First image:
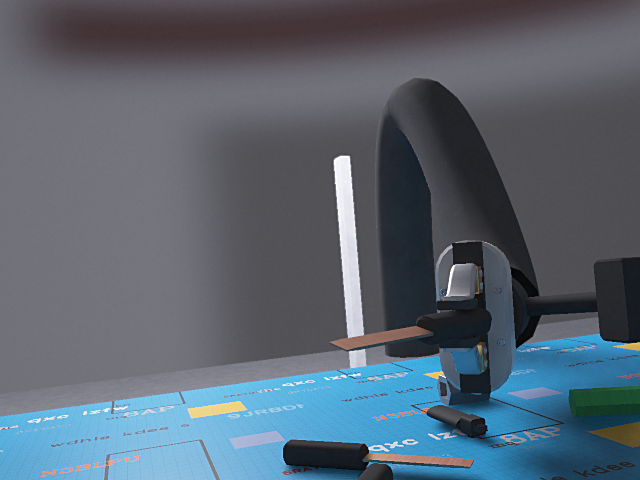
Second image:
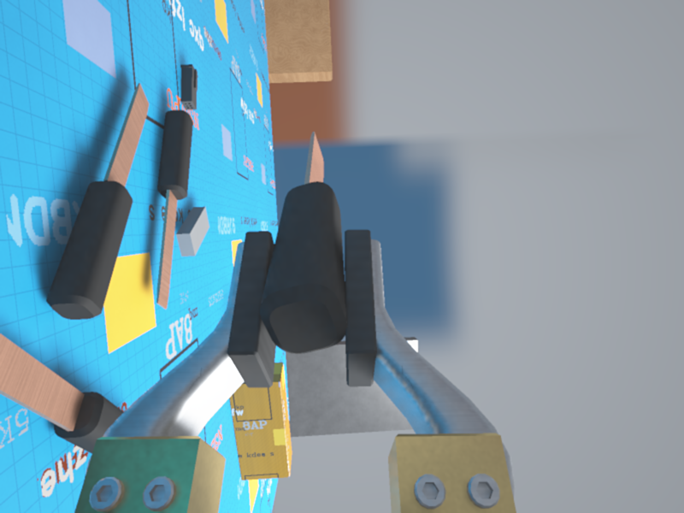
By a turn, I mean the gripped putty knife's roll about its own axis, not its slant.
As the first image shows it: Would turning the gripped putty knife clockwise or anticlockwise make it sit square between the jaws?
anticlockwise
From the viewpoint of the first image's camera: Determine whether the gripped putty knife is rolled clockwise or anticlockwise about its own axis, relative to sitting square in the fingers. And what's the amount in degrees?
clockwise, 15.4 deg
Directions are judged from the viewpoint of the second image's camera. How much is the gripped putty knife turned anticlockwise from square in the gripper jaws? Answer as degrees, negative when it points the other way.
15.4
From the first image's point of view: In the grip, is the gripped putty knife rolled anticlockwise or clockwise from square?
clockwise
